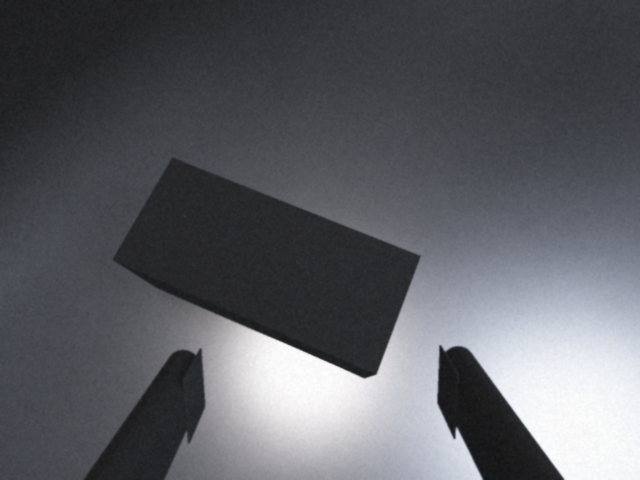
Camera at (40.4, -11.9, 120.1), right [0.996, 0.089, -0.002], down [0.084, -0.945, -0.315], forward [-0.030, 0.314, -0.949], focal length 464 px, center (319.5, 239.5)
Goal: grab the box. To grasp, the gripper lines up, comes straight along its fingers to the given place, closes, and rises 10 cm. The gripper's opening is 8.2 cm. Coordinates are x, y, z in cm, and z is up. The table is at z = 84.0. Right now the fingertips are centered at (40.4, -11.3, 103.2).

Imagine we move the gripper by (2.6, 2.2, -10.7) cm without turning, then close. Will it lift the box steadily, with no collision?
No

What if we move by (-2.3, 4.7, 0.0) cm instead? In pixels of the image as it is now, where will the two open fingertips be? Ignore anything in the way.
(164, 244) and (378, 241)

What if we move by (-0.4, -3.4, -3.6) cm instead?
(201, 467) and (405, 464)

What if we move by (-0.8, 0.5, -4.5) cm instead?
(212, 367) and (395, 365)

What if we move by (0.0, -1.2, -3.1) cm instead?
(217, 410) and (419, 407)

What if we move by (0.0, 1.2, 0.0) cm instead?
(209, 342) and (438, 339)

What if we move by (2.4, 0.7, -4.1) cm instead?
(284, 369) and (471, 366)

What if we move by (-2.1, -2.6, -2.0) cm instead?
(149, 446) and (368, 442)

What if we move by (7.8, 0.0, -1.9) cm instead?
(415, 398) and (628, 395)
